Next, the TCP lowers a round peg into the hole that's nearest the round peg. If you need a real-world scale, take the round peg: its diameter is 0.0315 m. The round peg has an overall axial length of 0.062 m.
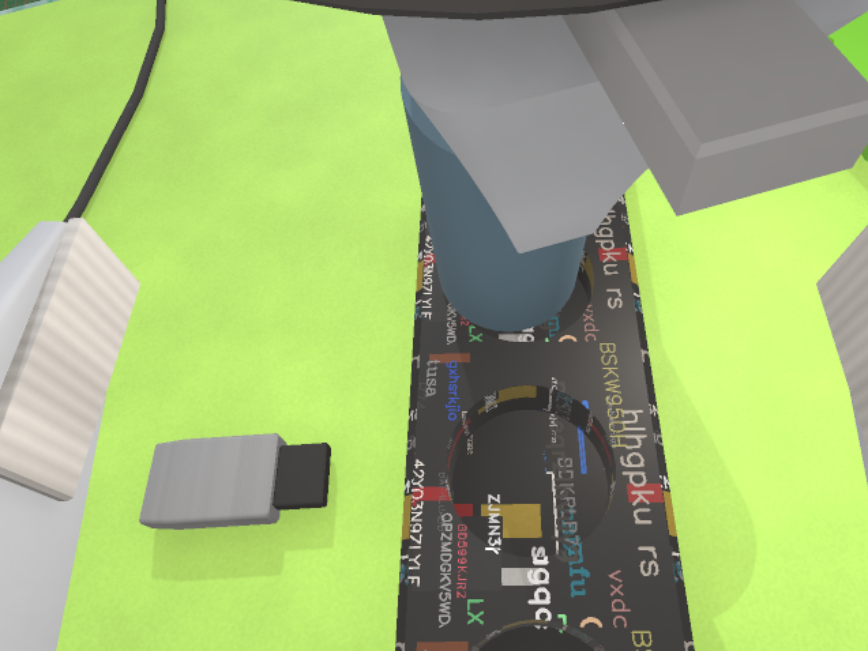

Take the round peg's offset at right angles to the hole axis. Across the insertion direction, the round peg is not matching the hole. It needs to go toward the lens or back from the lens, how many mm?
Toward the lens, 2 mm.

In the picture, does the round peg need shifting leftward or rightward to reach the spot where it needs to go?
It needs shifting rightward.

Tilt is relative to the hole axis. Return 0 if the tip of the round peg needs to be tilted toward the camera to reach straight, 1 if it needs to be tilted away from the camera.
0
